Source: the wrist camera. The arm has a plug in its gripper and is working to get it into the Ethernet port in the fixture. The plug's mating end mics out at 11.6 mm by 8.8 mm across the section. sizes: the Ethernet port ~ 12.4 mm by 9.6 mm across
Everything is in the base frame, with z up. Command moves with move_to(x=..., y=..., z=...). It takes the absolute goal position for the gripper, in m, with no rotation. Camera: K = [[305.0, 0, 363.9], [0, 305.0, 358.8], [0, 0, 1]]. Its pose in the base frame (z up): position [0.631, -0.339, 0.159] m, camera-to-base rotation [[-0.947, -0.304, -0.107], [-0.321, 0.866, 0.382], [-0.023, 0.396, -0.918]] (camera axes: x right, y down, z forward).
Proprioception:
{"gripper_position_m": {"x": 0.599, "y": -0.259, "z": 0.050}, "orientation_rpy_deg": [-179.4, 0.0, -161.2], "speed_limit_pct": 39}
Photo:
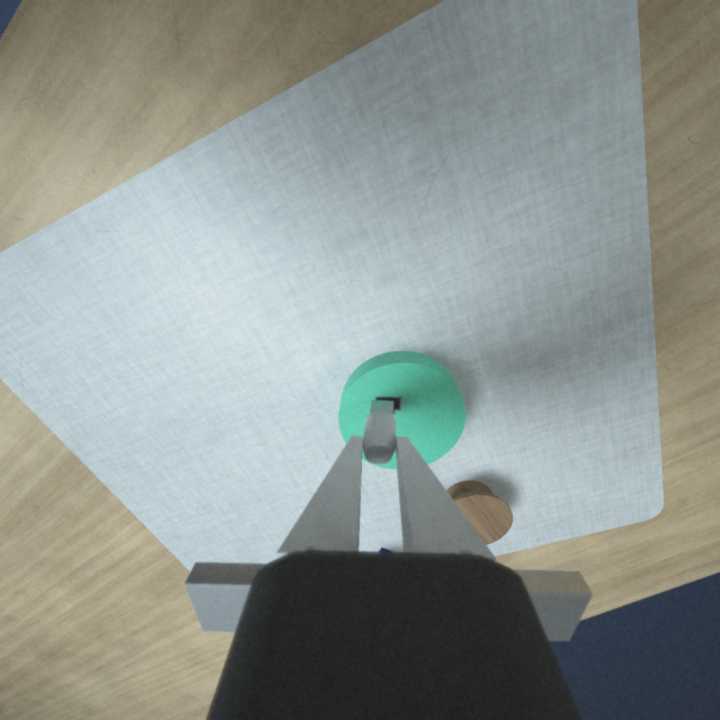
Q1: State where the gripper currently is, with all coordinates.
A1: {"x": 0.599, "y": -0.259, "z": 0.050}
